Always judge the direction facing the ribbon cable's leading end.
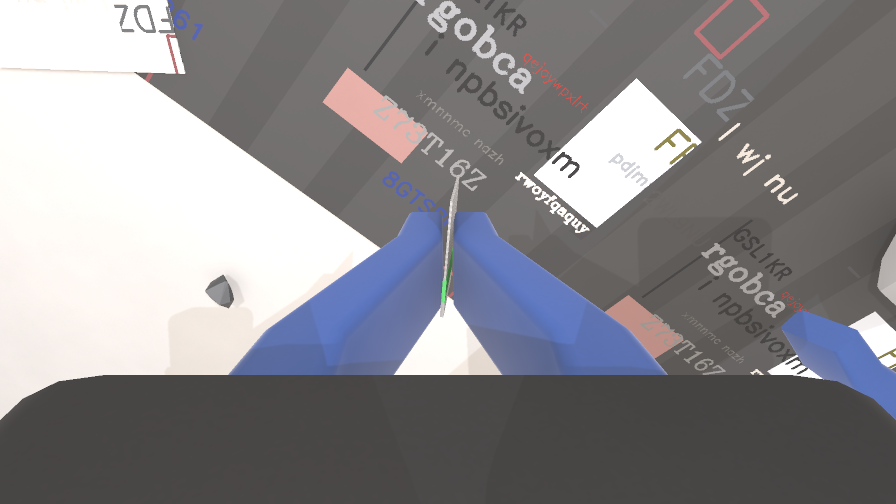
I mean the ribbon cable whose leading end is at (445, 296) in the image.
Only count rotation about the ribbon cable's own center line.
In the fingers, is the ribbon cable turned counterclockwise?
yes
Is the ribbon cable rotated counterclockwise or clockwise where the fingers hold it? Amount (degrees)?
counterclockwise, 5°
